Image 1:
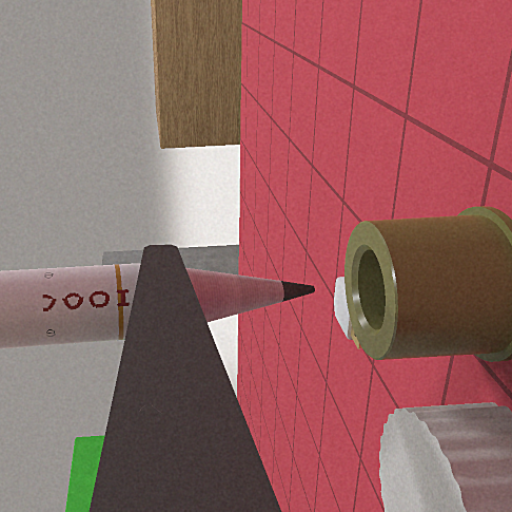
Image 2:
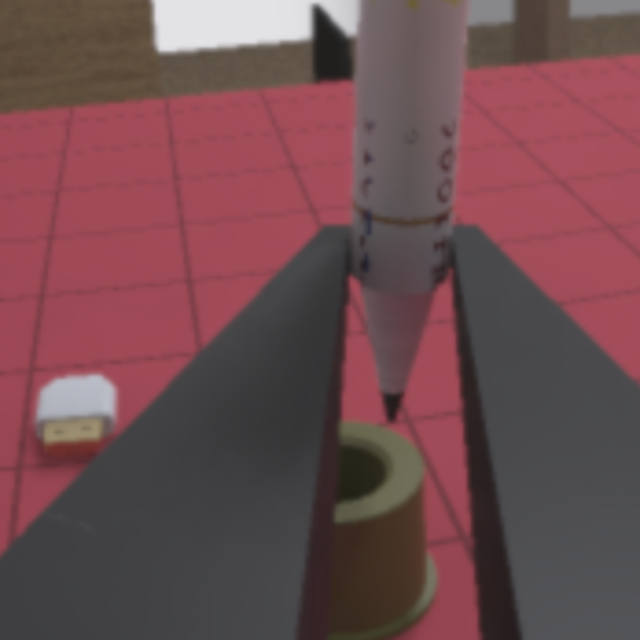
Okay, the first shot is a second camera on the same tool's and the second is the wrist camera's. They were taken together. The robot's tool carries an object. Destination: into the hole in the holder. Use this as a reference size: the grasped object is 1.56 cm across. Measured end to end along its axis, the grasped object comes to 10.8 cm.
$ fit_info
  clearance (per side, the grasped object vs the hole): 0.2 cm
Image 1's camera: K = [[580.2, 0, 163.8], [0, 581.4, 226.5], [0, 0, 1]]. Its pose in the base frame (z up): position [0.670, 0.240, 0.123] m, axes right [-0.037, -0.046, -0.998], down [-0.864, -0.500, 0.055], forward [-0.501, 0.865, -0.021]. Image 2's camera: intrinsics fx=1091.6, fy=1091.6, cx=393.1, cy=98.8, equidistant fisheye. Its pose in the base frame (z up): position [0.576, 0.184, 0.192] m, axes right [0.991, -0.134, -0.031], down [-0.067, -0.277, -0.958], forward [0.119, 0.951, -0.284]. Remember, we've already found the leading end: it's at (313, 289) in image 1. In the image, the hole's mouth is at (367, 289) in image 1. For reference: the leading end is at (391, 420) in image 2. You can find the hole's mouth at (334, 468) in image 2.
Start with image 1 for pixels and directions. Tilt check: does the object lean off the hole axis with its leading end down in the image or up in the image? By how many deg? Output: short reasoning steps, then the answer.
Leading end at (313, 289)
50 mm back along its center line: (82, 304)
If it were straight, that would be at (84, 302)
The difference has a component of 1.8 px down in the image
At about 4.77 px/mm, that's 1.8 / 4.77 = 0.4 mm
Its tail end leans asin(0.4 / 50) = 0° that way
Final answer: 0°
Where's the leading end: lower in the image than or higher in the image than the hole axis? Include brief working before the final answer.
Leading end at (313, 289), hole at (367, 289)
Gap along the axis ≈ 17.2 mm
Pushed straight in, it lands at (391, 284)
Its miss has a component of 3.7 px up in the image
Scale that way ≈ 4.36 px/mm
Offset = 3.7 / 4.36 = 0.8 mm
Final answer: higher
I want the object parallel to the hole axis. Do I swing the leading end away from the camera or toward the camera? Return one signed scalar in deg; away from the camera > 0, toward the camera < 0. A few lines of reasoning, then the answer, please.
Leading end at (313, 289)
50 mm back along its center line: (82, 304)
If it were straight, that would be at (84, 302)
The difference has a component of 3.3 px toward the camera
At about 0.59 px/mm, that's 3.3 / 0.59 = 5.6 mm
Its tail end leans asin(5.6 / 50) = 6° that way, so its leading end points away from the camera
Final answer: -6
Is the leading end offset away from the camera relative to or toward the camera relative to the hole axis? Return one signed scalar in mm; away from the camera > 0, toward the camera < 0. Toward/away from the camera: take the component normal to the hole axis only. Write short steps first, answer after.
Image 1: leading end at (313, 289), hole at (367, 289)
Image 2: leading end at (391, 420), hole at (334, 468)
Let g be the gap along the axis, d the offset away from image 1's camera, and s the offset downward in image 1
s ≈ -0.8 mm
In image 1 it looks 11.0 mm out along the axis: 0.94 g + 0.34 d = 11.0
In image 2 it looks 10.2 mm across the axis (right is positive): -0.64 d - 0.77 s = 10.2
Solving: g = 17.1 mm, d = -15.0 mm
Final answer: -15.0
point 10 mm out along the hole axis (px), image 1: (326, 292)
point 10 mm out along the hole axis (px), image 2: (331, 424)
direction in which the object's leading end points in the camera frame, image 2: [-0.04, 0.93, 0.36]
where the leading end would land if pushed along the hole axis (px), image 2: (394, 499)
